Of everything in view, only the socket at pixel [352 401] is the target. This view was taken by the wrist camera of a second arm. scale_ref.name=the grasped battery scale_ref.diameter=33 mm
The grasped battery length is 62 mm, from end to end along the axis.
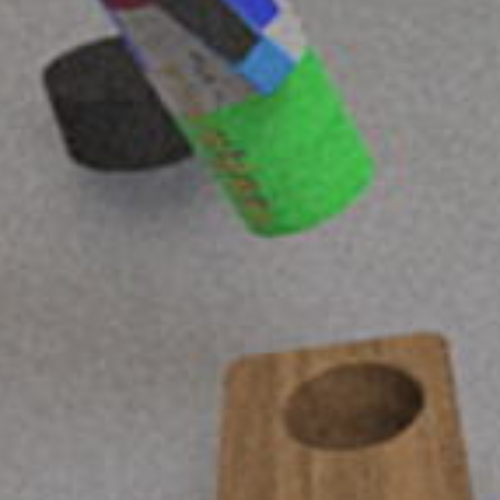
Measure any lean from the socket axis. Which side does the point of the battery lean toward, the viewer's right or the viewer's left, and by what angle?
The viewer's right, 17°
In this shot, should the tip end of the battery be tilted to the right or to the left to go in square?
It should be tilted to the left.
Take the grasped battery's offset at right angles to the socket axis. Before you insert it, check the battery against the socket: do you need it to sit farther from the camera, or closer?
Closer
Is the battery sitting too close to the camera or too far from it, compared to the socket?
Too far
